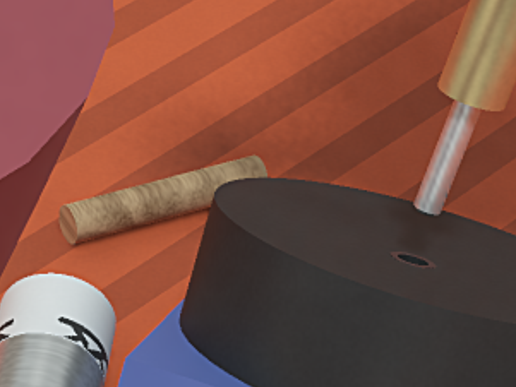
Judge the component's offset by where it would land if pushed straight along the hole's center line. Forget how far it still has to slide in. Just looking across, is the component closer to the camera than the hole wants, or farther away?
closer

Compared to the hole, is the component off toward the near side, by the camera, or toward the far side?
Toward the near side, 1.6 mm.

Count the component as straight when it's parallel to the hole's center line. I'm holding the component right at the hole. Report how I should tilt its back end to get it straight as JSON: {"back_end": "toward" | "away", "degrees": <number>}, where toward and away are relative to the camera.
{"back_end": "away", "degrees": 7}

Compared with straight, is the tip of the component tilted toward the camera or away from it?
The tip is tilted 7° away from the camera.

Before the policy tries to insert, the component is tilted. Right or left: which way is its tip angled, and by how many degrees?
Left, 4 degrees

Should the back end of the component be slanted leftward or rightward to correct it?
It should be slanted leftward.

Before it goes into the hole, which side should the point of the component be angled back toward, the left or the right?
It should be angled back toward the right.
